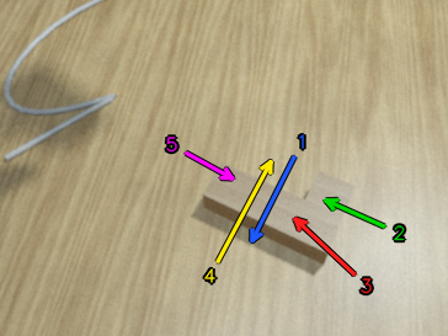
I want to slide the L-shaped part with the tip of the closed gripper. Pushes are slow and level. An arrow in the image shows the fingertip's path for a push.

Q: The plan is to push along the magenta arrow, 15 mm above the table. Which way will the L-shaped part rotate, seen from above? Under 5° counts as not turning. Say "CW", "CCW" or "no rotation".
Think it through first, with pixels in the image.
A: The push goes from [186, 153] to [232, 178].
In the image, it goes mostly right.
The center of mass is at [284, 209].
The push's line passes through the center of mass.
Pushing right, through the center of mass, slides it with almost no turn.
Answer: no rotation
